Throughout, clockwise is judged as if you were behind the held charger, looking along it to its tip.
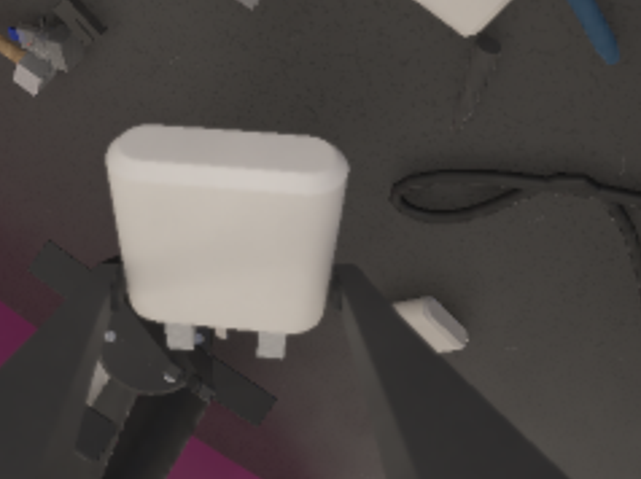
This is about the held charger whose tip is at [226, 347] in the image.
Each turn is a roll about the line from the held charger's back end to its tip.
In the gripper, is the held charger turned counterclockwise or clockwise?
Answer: clockwise

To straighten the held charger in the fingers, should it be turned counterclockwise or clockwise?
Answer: counterclockwise
